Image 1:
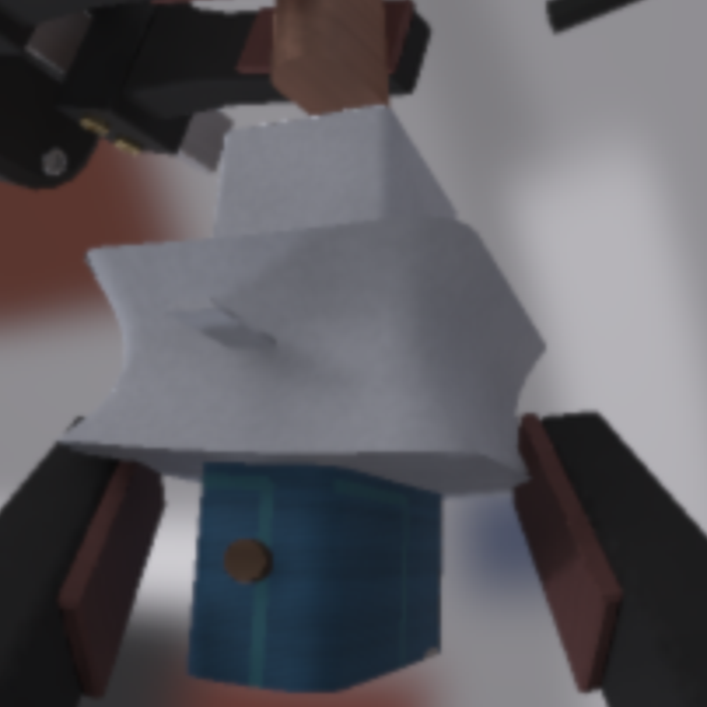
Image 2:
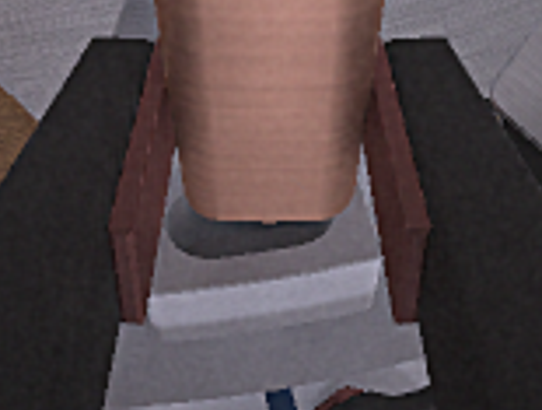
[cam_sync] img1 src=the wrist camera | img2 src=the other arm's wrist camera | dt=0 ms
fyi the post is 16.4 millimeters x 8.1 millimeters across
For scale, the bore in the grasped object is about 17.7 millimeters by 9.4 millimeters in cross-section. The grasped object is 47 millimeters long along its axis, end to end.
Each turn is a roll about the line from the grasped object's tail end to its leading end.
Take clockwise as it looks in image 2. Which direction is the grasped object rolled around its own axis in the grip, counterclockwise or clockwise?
clockwise
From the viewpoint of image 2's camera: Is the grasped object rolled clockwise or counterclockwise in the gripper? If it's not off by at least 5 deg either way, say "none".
clockwise
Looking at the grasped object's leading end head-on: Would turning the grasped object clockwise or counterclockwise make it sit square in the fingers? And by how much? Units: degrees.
counterclockwise, 21 deg
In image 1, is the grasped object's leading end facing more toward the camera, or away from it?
away
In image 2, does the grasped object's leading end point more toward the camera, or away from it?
toward
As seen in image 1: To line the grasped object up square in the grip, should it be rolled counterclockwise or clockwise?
clockwise
